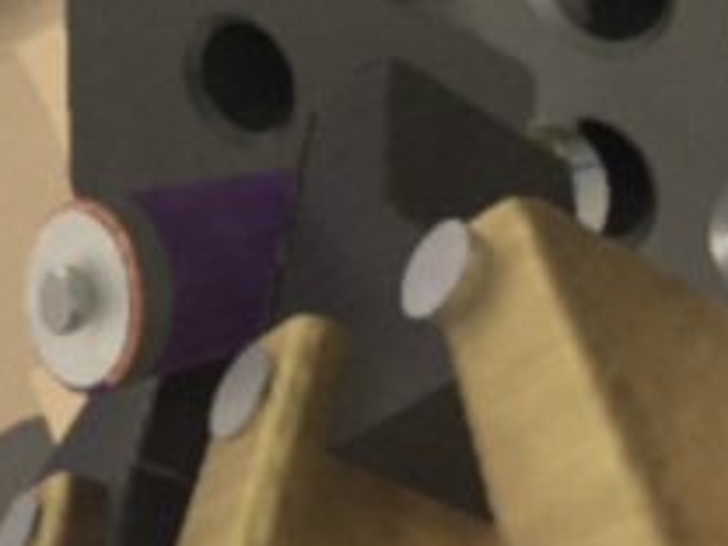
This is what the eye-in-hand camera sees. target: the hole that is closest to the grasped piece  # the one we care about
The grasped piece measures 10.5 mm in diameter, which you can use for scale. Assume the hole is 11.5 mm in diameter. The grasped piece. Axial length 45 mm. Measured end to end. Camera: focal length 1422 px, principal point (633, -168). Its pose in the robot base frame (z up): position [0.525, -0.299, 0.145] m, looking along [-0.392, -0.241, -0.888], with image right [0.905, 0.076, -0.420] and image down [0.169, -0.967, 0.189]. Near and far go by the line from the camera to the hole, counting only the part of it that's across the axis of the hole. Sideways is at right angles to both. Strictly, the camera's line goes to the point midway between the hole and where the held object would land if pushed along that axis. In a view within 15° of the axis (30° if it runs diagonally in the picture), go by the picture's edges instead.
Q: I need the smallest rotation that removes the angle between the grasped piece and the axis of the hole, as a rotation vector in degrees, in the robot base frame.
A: [13, 11, 0]
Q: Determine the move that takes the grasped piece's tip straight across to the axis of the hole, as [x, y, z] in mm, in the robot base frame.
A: [-1.0, -3.2, 0.0]
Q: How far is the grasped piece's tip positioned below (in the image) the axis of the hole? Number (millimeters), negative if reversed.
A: -1.2
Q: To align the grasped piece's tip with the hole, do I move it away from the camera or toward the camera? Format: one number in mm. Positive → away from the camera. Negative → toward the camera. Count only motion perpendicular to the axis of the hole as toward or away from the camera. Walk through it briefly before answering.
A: Tip at (557, 190), hole at (584, 185)
Gap along the axis ≈ 7.4 mm
Pushed straight in, it lands at (597, 154)
Its miss has a component of 30.3 px toward the camera
Scale that way ≈ 9.55 px/mm
Offset = 30.3 / 9.55 = 3.2 mm
=> 3.2
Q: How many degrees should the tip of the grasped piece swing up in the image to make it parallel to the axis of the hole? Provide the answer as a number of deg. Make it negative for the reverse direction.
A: 17
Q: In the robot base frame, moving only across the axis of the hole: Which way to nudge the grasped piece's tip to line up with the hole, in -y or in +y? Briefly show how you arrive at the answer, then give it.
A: Move down in the image ≈ 1.2 mm, along [0.78, -0.62, 0.00]
Move away from the camera ≈ 3.2 mm, along [-0.62, -0.78, 0.00]
y: 1.2 × -0.62 + 3.2 × -0.78 = -3.2 mm
=> -y
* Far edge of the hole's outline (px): (544, 220)
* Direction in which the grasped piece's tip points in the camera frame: [0.56, 0.07, 0.82]
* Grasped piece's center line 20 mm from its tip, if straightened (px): (420, 310)
